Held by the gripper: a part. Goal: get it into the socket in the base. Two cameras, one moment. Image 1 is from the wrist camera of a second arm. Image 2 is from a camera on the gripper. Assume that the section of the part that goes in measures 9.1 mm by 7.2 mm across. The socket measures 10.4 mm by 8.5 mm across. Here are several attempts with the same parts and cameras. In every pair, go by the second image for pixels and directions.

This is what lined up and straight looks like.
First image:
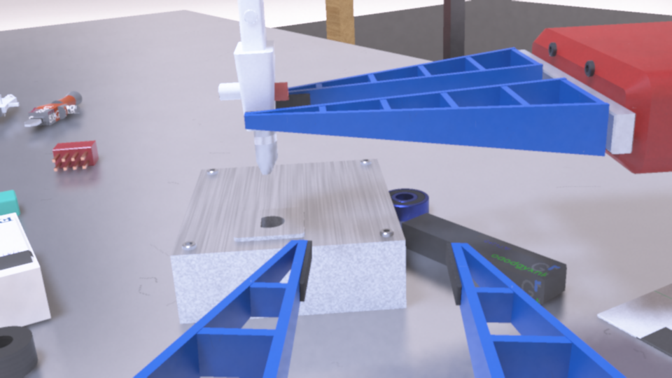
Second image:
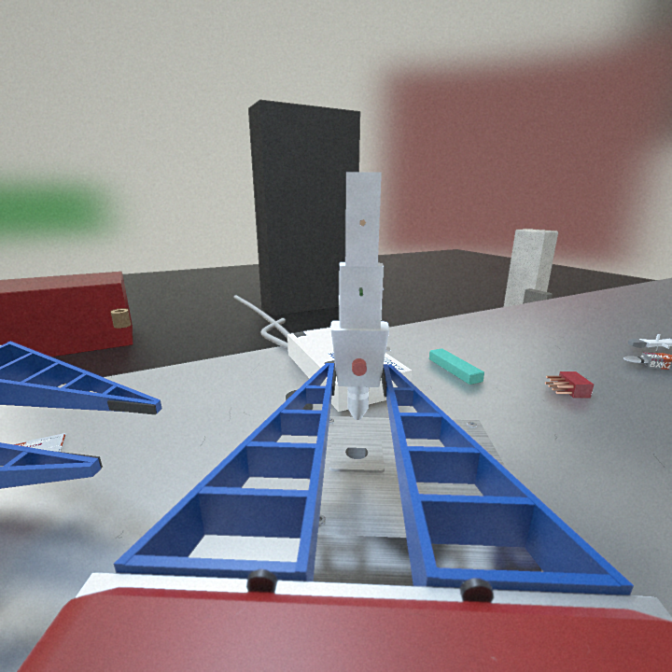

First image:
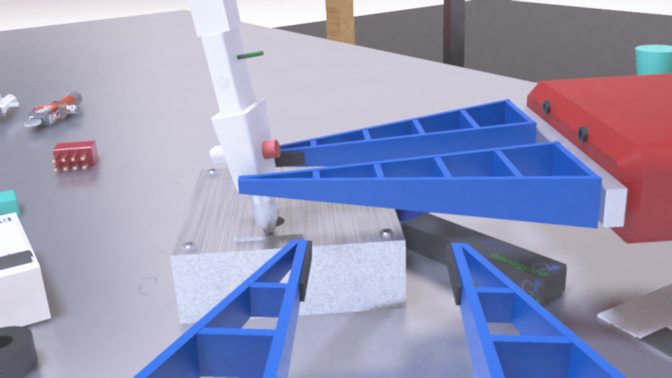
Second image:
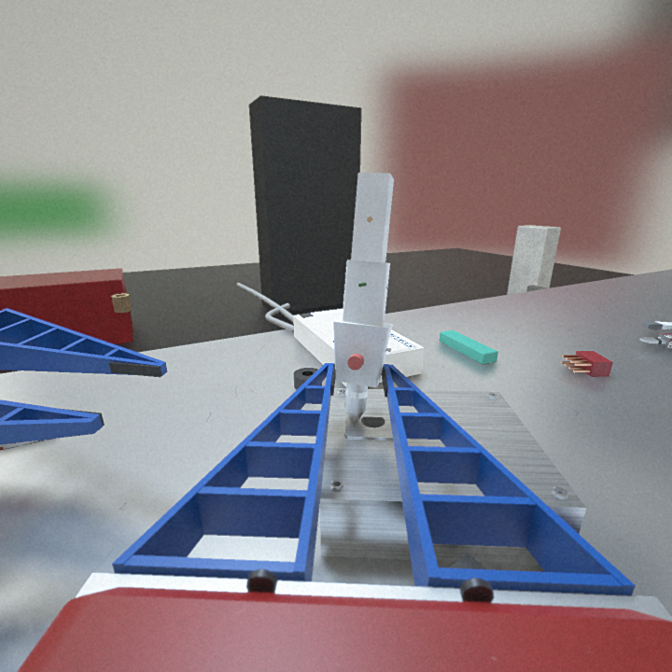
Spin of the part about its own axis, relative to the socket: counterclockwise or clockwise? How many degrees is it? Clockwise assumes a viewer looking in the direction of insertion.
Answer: Clockwise, 14°

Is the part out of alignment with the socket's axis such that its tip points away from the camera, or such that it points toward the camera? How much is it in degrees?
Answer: Toward, 9°

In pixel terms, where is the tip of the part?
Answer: x=354, y=419

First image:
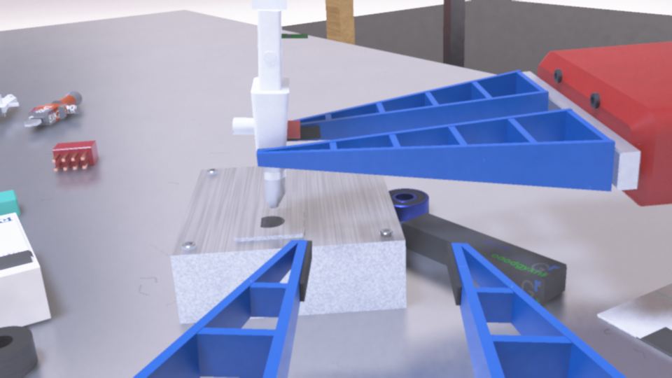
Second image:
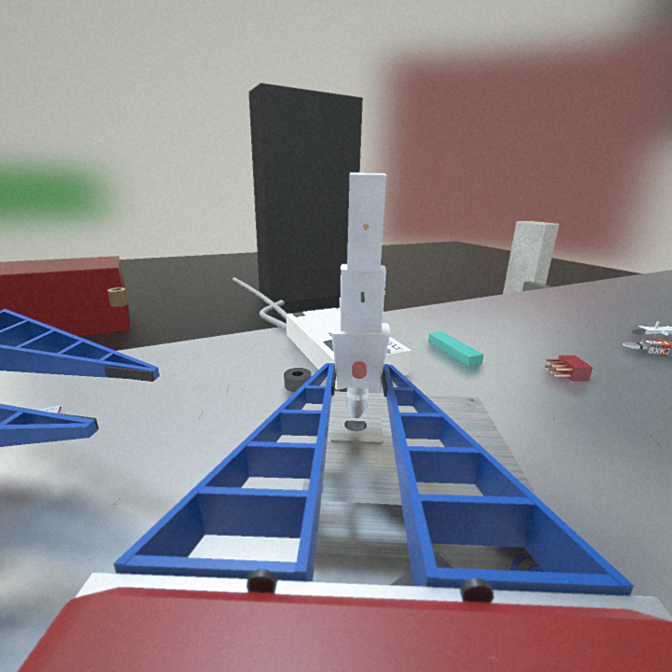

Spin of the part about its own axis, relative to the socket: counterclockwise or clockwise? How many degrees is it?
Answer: 0°

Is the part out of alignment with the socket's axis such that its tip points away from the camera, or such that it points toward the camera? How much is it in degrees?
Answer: Away, 4°

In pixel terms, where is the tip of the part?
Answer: x=356, y=415

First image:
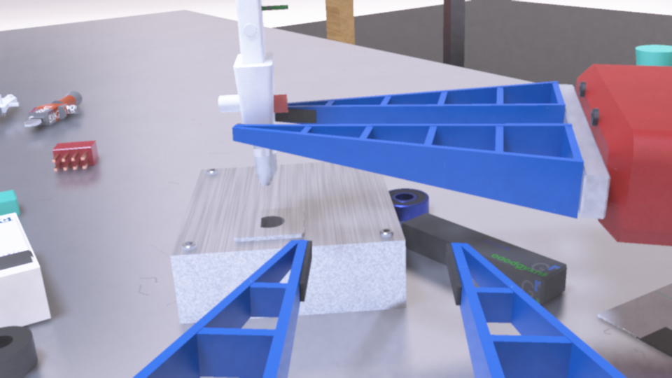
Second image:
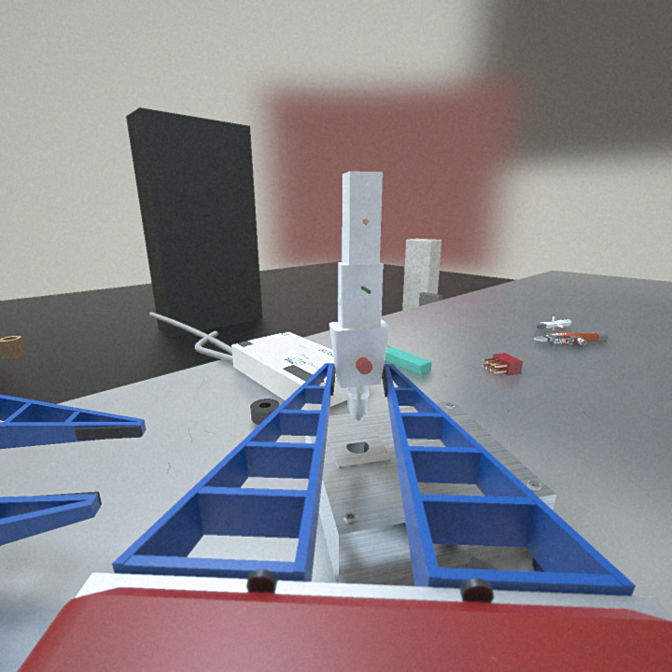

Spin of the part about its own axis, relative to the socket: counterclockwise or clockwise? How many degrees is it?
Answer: 0°

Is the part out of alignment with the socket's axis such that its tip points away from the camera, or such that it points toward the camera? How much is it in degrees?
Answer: 0°

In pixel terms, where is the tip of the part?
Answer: x=357, y=418

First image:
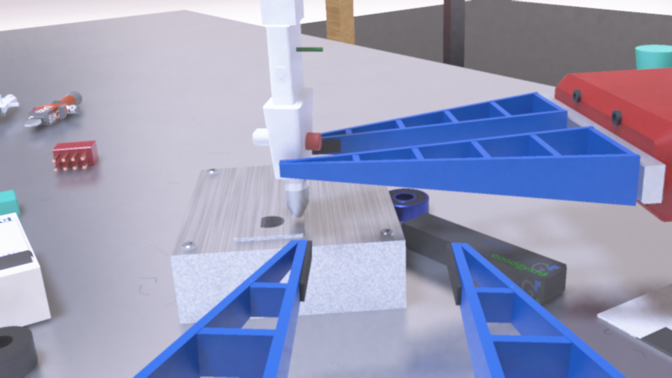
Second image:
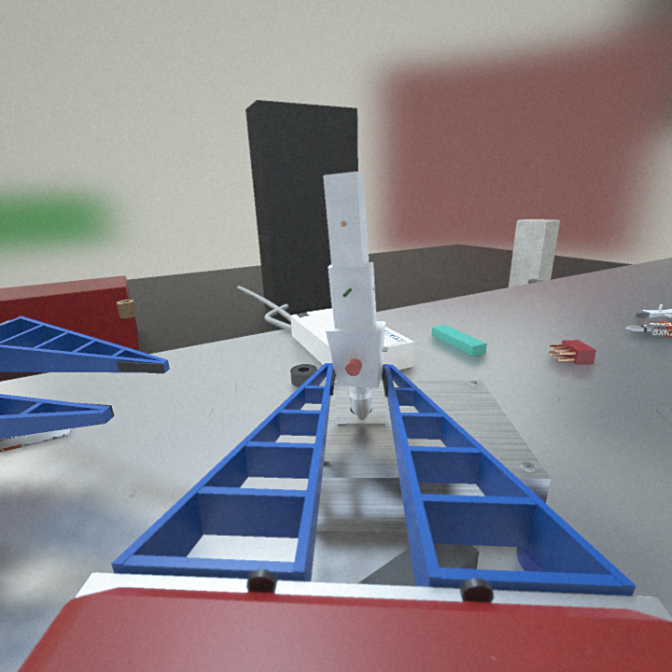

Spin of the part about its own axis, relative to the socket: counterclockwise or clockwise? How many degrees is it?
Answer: Clockwise, 14°

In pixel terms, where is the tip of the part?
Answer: x=362, y=417
